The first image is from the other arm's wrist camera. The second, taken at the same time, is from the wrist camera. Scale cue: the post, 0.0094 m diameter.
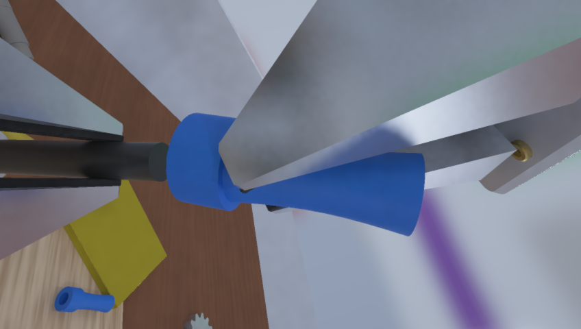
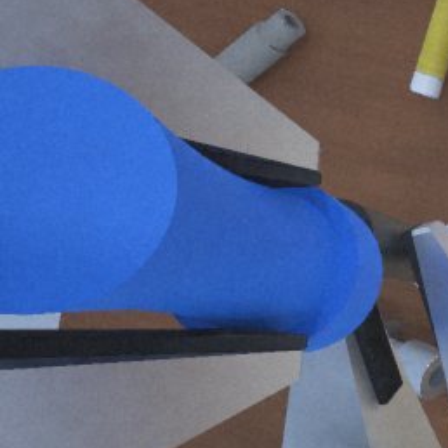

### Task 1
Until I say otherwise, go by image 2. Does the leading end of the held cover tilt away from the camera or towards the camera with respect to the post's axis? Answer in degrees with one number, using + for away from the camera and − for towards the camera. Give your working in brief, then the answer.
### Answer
If it were straight, the held cover would be seen about 25° from end-on
It's seen about 19° from end-on
Its tail end leans 25 - 19 = 6° towards the camera, so its leading end points away from the camera
So: +6
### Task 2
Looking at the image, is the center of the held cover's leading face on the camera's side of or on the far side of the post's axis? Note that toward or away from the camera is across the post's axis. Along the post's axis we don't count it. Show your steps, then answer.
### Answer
Image 2: leading end at (296, 272), post at (336, 233)
Image 1: leading end at (192, 157), post at (161, 162)
Let g be the gap along the axis, d the offset away from image 2's camera, and s the offset downward in image 2
s ≈ 5.7 mm
In image 2 it looks 2.7 mm out along the axis: 0.39 g + 0.92 d - 0.06 s = 2.7
In image 1 it looks 6.0 mm out along the axis: 0.81 g + 0.27 d - 0.52 s = 6.0
Solving: g = 11.6 mm, d = -1.6 mm
So: Camera's side
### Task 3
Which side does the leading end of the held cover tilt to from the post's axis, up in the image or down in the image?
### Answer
Down
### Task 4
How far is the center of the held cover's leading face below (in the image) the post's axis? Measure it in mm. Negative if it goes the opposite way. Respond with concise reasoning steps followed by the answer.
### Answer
Leading end at (296, 272), post at (336, 233)
Gap along the axis ≈ 11.5 mm
Pushed straight on, it lands at (338, 278)
Its miss has a component of 43.4 px down in the image
Scale that way ≈ 7.58 px/mm
Offset = 43.4 / 7.58 = 5.7 mm
So: +5.7
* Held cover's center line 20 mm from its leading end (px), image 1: (283, 172)
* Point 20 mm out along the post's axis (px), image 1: (240, 164)
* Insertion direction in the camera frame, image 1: [-0.98, -0.03, 0.21]
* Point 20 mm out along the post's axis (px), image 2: (256, 212)
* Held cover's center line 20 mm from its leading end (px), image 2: (219, 247)
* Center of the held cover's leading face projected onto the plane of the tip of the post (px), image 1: (145, 156)
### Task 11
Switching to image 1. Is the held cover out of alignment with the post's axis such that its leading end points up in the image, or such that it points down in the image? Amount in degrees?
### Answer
7 degrees up
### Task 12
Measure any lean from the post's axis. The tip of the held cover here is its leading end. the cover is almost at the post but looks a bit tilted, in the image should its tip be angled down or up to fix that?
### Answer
its tip should be angled down.
